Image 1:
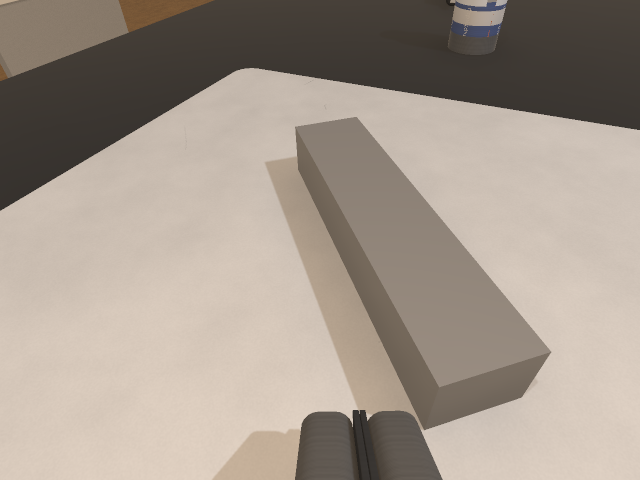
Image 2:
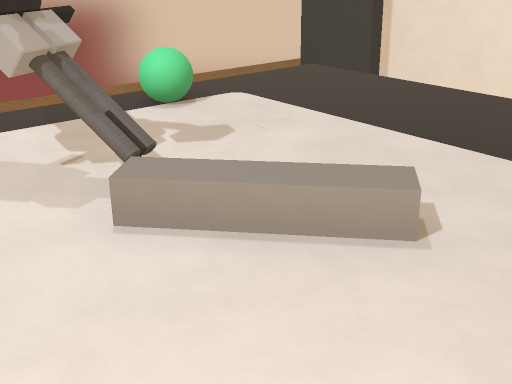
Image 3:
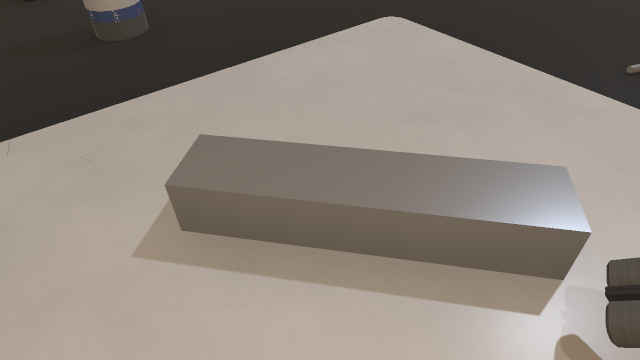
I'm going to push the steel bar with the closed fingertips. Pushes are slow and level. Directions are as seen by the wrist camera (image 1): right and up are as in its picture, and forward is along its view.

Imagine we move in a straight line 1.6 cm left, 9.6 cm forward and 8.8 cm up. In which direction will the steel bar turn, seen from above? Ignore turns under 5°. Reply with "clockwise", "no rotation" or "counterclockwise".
no rotation

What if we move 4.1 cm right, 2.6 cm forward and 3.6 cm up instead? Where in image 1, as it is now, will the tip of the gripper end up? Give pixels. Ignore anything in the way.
(479, 278)

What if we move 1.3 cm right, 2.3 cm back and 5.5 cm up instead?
(432, 208)

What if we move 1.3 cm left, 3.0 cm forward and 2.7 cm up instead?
(312, 303)
